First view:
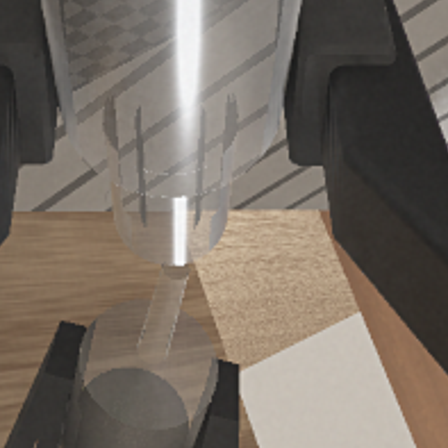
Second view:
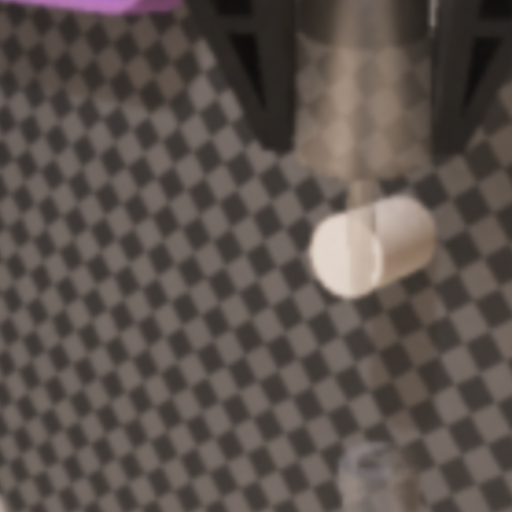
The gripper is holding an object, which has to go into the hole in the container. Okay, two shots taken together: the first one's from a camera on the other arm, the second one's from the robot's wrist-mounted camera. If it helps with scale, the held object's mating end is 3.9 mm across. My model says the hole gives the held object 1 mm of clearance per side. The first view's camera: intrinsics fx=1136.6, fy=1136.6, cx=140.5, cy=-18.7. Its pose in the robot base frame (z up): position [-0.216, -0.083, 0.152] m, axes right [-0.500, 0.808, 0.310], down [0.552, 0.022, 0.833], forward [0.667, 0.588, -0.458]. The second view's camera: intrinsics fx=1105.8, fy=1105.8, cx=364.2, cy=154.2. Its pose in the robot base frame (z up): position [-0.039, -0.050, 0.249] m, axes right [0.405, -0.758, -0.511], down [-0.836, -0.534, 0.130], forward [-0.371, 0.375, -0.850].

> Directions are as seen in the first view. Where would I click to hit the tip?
(176, 268)
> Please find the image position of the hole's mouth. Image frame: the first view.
(170, 210)
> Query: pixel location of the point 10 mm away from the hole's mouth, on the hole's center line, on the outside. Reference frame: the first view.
(170, 249)
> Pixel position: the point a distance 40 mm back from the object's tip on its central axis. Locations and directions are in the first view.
(130, 426)
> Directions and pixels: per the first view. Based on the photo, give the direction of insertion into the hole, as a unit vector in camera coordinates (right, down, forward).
[-0.02, -0.57, -0.82]
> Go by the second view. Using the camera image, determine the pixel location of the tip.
(360, 288)
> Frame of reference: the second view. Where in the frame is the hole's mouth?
(377, 460)
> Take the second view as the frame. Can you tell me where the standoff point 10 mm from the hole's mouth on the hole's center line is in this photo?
(370, 394)
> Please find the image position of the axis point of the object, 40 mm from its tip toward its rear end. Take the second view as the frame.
(365, 14)
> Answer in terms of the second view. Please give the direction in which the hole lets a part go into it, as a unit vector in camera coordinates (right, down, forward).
[0.10, 0.97, 0.21]
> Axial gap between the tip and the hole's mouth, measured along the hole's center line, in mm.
24 mm
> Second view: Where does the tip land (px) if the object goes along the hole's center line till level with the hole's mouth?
(377, 448)
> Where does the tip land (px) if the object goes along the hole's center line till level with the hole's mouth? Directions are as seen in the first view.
(177, 178)
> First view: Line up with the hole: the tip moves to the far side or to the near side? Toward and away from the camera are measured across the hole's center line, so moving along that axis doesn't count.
near side
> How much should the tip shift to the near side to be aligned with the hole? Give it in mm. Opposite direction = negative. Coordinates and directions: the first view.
3
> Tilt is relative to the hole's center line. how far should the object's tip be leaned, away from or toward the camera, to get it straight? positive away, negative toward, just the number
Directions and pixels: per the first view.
-12°
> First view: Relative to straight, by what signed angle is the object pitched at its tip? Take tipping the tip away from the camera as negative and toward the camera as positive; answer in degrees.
-12°
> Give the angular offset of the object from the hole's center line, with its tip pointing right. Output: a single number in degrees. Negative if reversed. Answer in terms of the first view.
9
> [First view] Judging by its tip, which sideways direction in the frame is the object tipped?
Right
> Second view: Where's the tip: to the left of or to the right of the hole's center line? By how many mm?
0 mm
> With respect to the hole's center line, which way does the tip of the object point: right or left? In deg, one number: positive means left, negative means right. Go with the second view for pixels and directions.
6
